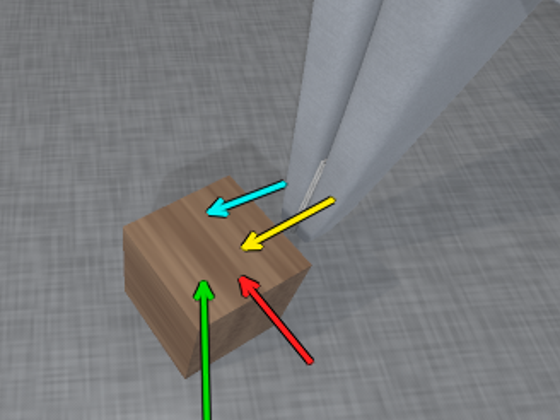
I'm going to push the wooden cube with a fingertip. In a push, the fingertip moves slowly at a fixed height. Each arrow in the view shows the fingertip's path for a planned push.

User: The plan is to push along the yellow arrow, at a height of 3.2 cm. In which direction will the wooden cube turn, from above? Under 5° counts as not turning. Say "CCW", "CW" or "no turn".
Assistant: no turn
